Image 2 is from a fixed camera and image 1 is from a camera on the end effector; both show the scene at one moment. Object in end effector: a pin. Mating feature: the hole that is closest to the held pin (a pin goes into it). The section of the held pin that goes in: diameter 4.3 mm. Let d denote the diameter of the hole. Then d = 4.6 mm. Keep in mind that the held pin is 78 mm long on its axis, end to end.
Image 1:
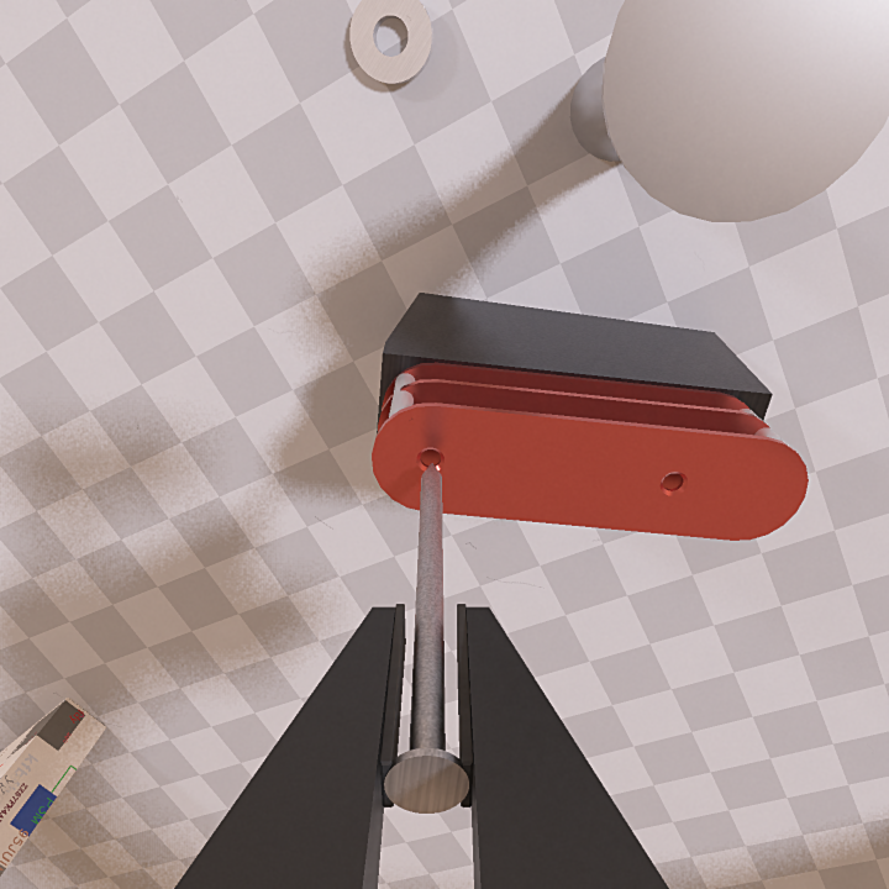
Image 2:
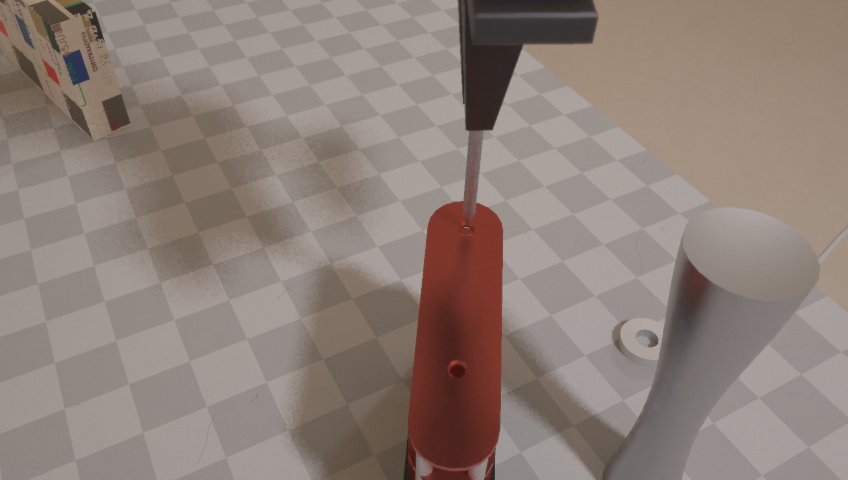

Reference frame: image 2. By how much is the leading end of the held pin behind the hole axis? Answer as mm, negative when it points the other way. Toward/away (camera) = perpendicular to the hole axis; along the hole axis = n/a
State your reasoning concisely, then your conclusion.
Image 2: tip at (467, 223), hole at (465, 228)
Image 1: tip at (431, 464), hole at (430, 460)
Let g be the gap along the axis, d the offset away from image 2's camera, and s the offset to the right in image 2
s ≈ 0.5 mm
In image 2 it looks 1.8 mm out along the axis: 0.64 g + 0.77 d = 1.8
In image 1 it looks 0.3 mm across the axis (right is positive): -1.0 d + 0.09 s = 0.3
Solving: g = 3.1 mm, d = -0.3 mm
Final answer: -0.3
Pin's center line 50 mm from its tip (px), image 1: (429, 617)
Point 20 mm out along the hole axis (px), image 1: (428, 506)
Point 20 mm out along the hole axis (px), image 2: (469, 189)
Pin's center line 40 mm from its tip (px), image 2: (475, 139)
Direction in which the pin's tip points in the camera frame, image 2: [-0.01, 0.63, 0.77]
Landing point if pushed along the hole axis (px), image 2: (467, 229)
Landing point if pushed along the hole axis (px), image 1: (432, 458)
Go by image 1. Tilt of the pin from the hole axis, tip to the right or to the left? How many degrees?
Left, 1°
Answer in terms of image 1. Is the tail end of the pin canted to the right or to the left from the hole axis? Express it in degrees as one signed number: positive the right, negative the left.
1
